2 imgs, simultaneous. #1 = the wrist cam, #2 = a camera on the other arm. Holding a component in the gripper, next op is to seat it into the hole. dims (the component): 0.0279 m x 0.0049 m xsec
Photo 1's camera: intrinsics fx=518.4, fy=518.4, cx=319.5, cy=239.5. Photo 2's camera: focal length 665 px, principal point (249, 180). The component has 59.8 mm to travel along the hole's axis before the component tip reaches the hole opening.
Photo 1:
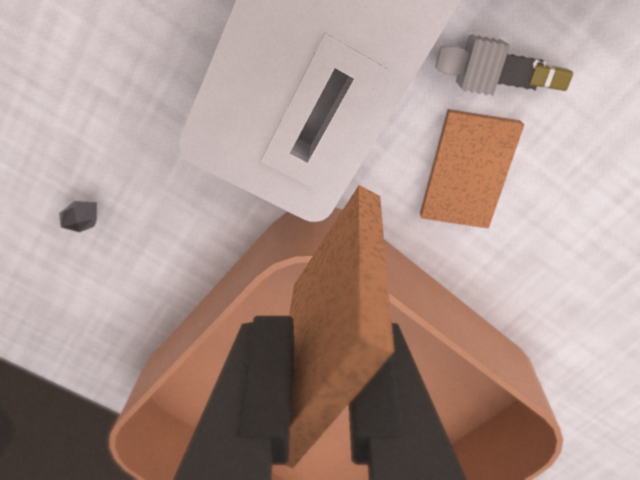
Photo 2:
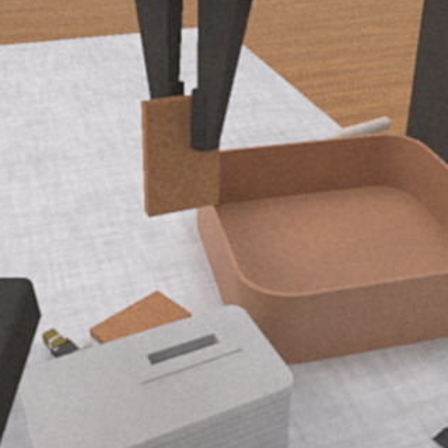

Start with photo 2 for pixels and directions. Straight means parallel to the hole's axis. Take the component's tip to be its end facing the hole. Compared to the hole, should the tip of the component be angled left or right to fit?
Right.

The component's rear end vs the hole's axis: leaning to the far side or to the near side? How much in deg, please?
Far side, 1°

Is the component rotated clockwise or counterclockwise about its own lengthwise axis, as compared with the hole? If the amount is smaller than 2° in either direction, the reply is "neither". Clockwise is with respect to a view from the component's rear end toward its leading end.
neither

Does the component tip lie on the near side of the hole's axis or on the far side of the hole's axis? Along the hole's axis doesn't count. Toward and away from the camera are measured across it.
Far side

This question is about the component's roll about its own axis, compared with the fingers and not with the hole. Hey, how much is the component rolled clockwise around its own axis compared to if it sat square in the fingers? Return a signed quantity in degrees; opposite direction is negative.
28

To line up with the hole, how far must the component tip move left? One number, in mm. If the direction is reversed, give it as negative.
1.9

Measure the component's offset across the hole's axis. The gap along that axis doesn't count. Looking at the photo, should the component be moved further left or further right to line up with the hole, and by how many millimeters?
Further left, 1.9 mm

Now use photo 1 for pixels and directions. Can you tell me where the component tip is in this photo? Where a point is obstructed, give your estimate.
(334, 242)

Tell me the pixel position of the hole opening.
(320, 117)

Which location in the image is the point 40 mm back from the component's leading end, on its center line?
(324, 388)

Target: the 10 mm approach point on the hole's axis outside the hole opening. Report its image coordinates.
(318, 127)

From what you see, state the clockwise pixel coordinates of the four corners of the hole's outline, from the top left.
(334, 67), (354, 78), (307, 163), (289, 153)

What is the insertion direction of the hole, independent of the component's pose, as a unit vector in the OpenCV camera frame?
[0.05, -0.48, 0.87]

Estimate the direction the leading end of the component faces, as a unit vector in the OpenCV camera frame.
[0.06, -0.52, 0.85]

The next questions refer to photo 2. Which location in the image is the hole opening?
(183, 348)

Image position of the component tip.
(182, 208)

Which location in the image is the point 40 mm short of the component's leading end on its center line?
(181, 108)

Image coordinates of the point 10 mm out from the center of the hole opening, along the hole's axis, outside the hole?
(182, 329)

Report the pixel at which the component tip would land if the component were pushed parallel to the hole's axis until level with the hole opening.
(187, 330)

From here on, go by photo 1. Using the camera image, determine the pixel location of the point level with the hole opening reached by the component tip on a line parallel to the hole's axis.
(339, 147)

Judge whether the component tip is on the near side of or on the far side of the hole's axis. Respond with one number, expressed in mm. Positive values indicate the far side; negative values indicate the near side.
8.8

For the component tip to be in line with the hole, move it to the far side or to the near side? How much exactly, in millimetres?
Near side, 8.8 mm
